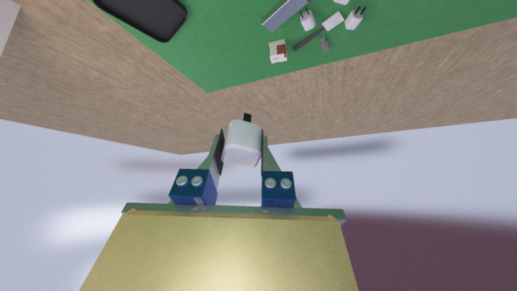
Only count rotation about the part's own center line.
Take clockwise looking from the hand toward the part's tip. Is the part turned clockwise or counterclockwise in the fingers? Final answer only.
clockwise
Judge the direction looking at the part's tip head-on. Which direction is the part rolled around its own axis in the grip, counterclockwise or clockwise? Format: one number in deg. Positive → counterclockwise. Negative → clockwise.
18.5
